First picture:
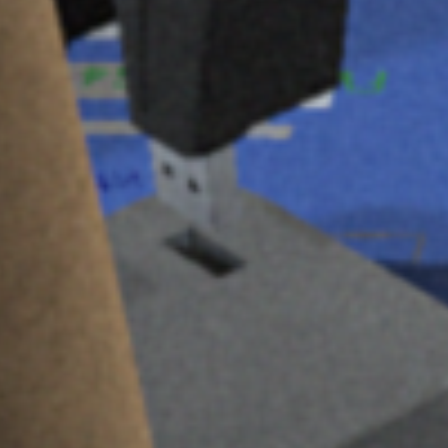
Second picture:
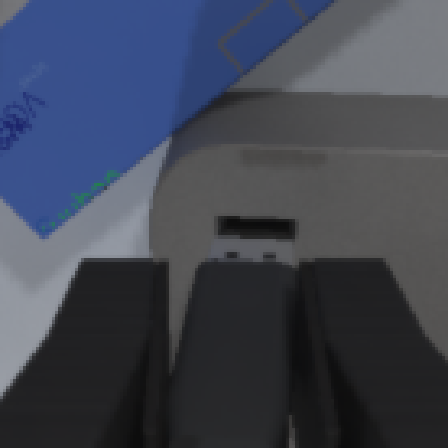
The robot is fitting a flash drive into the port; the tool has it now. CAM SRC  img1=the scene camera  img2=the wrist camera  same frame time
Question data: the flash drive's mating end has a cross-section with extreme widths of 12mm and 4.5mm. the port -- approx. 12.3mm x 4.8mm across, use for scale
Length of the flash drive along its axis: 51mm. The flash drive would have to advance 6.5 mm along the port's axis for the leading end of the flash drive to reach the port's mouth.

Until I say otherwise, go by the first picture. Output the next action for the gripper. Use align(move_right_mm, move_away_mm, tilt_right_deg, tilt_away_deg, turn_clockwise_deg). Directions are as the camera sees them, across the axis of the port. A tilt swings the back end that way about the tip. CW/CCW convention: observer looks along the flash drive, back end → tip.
align(0.0, 0.0, 0, 0, 0)
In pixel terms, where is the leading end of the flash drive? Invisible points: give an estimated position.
(199, 209)
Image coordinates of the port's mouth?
(204, 252)
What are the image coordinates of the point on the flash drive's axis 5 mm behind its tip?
(195, 175)
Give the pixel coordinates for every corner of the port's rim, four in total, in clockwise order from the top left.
(159, 241), (189, 226), (249, 263), (219, 279)
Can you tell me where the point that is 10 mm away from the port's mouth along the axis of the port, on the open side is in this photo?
(196, 185)
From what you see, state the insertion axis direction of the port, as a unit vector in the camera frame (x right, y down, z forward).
[0.03, 0.87, 0.50]
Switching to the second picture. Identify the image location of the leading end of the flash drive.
(253, 251)
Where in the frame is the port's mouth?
(255, 231)
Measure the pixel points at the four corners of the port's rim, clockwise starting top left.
(215, 215), (297, 219), (295, 247), (215, 244)
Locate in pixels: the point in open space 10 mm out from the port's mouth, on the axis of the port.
(251, 262)
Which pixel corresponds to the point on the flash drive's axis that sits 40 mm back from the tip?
(229, 408)
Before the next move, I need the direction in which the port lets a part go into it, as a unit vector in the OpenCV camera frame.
[0.10, -0.55, 0.83]
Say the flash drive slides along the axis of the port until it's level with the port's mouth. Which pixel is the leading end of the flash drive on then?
(256, 231)
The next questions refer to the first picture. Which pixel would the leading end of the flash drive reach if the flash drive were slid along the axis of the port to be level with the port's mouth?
(204, 252)
